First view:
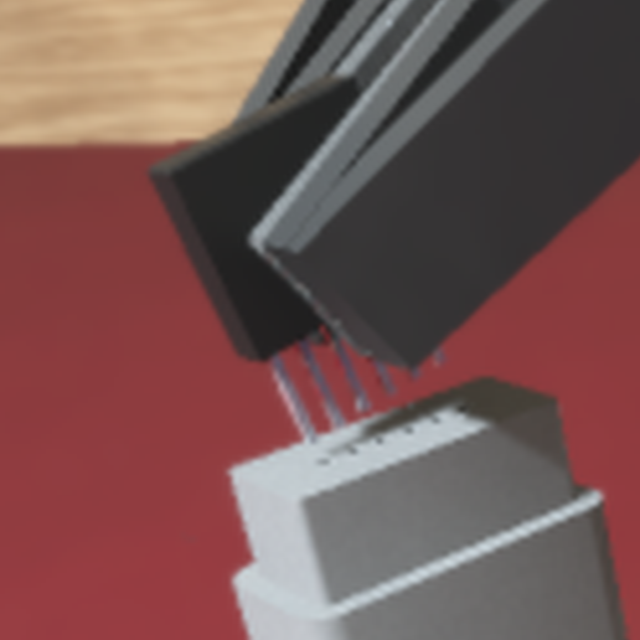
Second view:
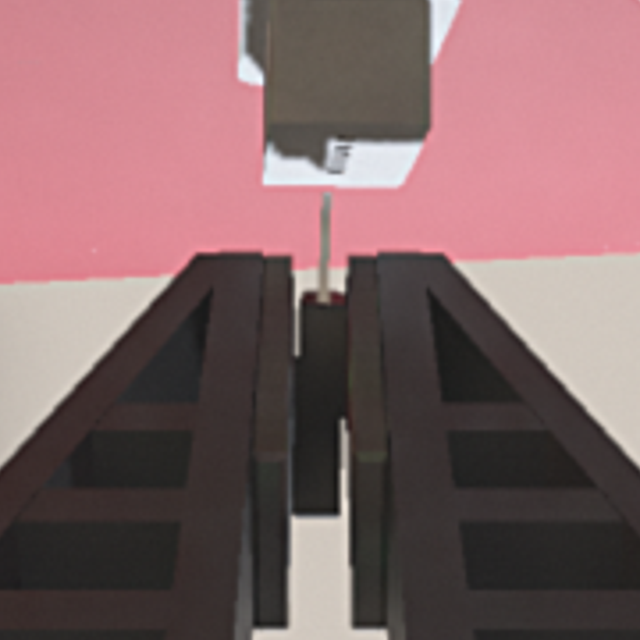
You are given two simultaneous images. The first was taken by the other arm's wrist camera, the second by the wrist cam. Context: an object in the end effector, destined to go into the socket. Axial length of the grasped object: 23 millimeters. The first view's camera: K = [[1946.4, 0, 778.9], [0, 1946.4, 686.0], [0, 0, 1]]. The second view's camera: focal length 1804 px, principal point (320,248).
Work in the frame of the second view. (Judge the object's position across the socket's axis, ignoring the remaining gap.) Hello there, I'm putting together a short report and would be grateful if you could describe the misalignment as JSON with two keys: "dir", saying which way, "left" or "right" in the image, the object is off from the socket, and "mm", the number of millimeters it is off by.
{"dir": "left", "mm": 1.1}

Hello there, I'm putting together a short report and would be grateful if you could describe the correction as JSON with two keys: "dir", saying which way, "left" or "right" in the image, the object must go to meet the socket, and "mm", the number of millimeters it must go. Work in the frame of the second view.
{"dir": "right", "mm": 1.1}

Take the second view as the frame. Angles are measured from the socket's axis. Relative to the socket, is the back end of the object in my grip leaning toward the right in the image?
No

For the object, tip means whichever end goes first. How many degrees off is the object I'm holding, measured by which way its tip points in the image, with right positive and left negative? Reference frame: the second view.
2°

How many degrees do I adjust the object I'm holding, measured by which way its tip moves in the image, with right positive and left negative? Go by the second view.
-2°

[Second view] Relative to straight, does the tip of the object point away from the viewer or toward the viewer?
toward

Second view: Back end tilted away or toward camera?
away

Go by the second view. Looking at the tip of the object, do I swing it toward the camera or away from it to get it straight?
Away
